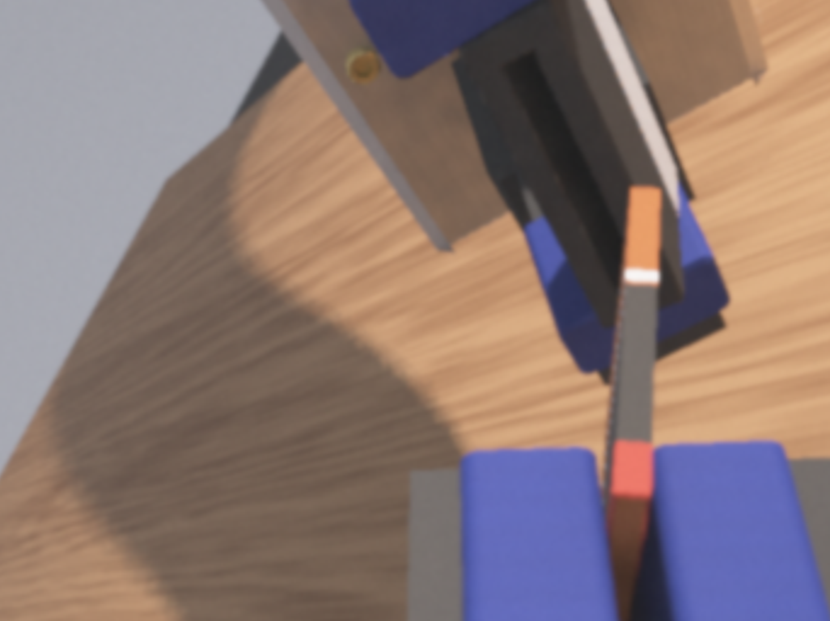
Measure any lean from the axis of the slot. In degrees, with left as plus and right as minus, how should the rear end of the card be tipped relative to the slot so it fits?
-2°

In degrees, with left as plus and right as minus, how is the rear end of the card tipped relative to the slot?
+2°

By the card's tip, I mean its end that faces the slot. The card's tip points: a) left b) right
b

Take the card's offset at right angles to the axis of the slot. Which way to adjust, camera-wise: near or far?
Near.

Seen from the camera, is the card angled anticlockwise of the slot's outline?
No

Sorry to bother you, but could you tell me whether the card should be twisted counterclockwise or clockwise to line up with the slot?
Counterclockwise

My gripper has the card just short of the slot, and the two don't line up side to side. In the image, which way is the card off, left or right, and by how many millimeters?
Right, 4 mm

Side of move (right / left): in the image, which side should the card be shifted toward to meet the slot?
Left
